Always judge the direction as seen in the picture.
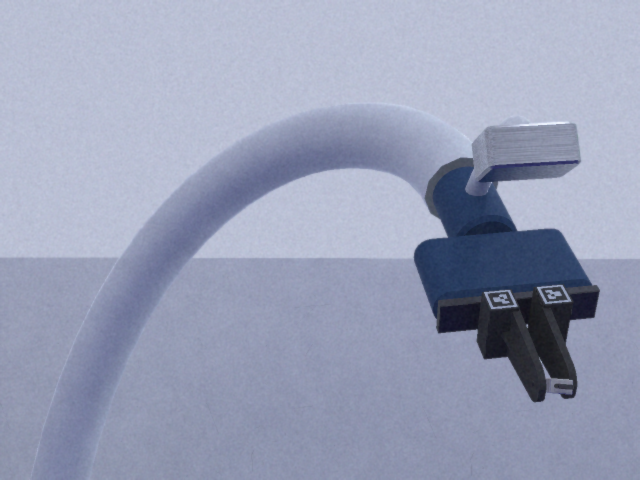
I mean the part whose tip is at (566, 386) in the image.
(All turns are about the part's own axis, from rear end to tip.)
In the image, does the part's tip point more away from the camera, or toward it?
toward
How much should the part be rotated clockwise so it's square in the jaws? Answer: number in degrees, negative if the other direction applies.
-11
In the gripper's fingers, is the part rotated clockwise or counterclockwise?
clockwise
